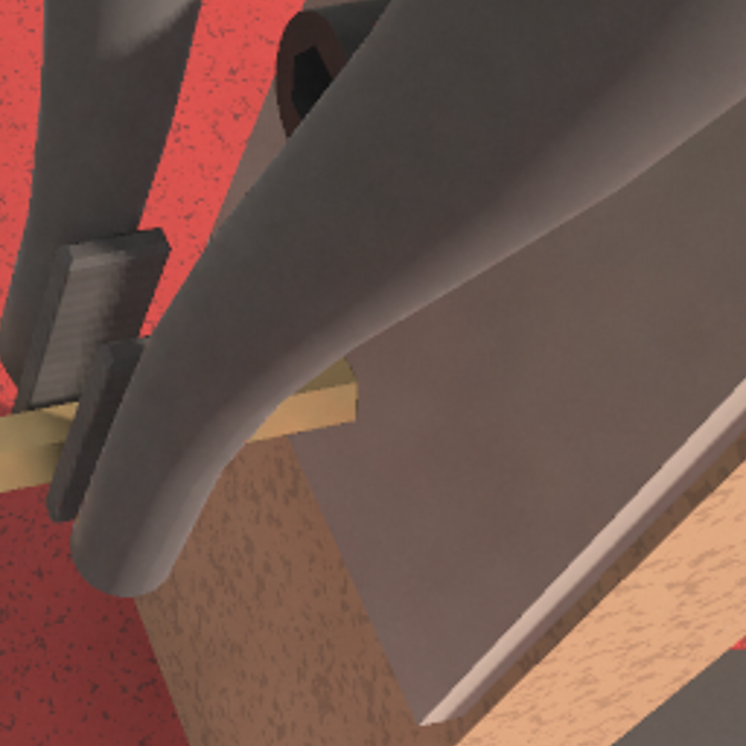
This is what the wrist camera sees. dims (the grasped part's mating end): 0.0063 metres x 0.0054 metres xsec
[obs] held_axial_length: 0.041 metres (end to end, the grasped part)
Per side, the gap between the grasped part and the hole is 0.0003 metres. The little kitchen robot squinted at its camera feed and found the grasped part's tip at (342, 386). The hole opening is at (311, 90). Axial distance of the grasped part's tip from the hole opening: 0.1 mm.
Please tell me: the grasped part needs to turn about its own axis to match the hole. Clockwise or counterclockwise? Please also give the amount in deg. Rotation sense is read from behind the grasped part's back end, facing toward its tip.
4° clockwise
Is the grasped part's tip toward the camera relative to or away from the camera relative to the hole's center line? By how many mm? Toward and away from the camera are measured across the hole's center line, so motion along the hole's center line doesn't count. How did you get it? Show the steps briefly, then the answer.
Tip at (342, 386), hole at (311, 90)
Gap along the axis ≈ 0.1 mm
Pushed straight in, it lands at (344, 386)
Its miss has a component of 14.0 px away from the camera
Scale that way ≈ 6.33 px/mm
Offset = 14.0 / 6.33 = 2.2 mm
=> 2.2 mm away
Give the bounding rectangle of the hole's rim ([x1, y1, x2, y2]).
[291, 46, 332, 133]
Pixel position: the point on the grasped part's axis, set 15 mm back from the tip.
(156, 424)
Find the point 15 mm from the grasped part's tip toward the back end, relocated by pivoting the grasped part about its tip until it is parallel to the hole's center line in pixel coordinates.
(156, 424)
